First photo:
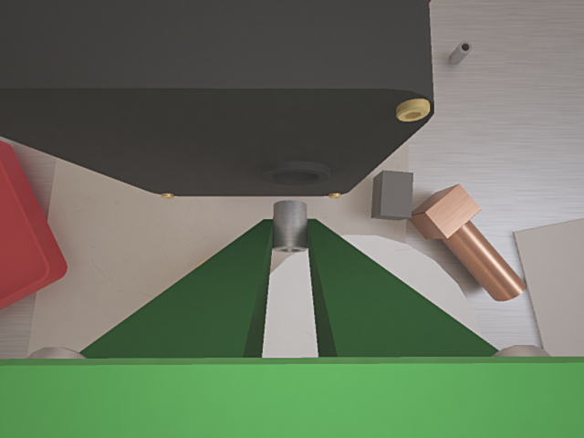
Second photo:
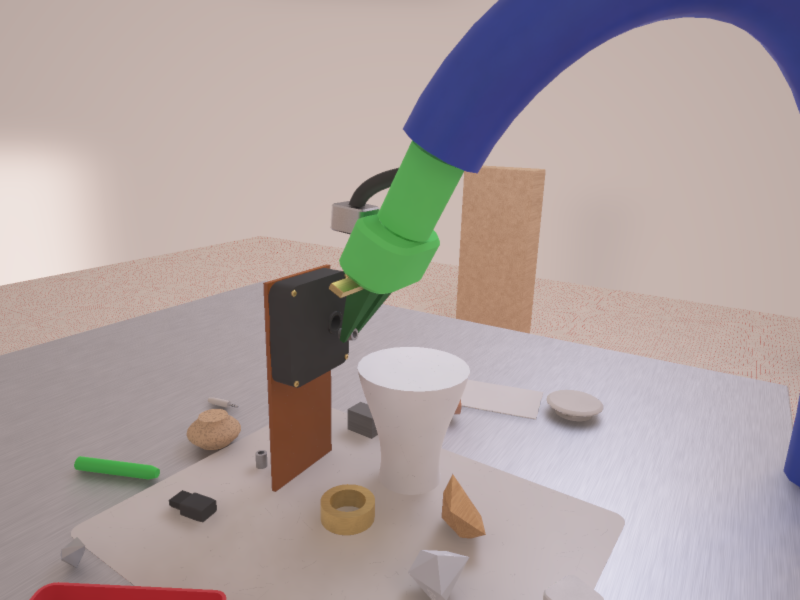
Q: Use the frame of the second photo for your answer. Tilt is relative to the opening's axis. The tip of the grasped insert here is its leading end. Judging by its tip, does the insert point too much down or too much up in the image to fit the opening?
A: down

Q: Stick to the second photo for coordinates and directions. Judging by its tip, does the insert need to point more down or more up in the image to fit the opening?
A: up

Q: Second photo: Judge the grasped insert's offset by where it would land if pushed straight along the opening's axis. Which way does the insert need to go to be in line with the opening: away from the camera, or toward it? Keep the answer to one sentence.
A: It needs to go toward the camera.

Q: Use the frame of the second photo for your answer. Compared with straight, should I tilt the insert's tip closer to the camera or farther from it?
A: Closer to the camera.

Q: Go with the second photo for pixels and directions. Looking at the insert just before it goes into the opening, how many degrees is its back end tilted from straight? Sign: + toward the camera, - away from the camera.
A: +4°

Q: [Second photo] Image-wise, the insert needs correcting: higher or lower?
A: Higher

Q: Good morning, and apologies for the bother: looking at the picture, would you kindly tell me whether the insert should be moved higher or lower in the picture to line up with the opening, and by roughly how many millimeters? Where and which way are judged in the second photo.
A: Higher, by 8.8 mm
